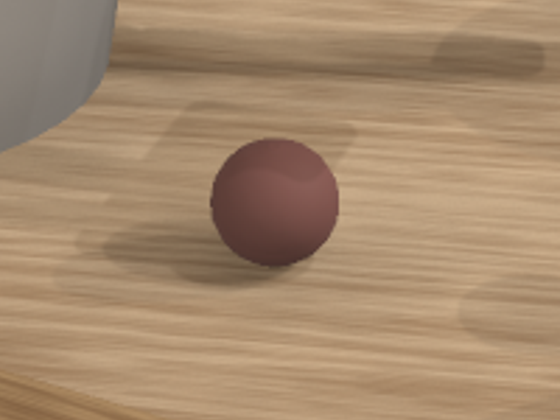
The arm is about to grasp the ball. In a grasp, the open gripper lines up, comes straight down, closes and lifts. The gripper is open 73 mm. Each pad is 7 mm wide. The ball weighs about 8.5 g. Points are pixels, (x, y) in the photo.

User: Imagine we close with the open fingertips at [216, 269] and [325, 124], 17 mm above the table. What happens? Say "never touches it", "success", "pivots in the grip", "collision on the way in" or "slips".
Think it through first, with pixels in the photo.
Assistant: Way in: clear.
The fingers overlap it by 13 mm from their tips.
Width at the pads: 28 mm
Once gripped, the pads press on it about 10° from head-on.
Weight: about 8.5 g
Center of mass: [274, 202], 0 mm horizontally from the middle of where it's gripped
The pads can hold that.
Answer: success
